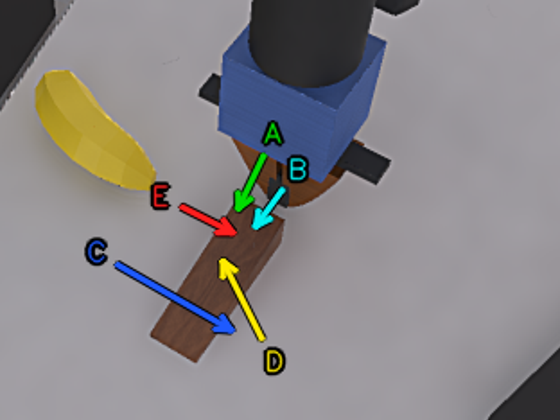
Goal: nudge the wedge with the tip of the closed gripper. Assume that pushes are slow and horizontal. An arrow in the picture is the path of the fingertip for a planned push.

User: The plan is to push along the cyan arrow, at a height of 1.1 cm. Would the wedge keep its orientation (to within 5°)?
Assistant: Yes.
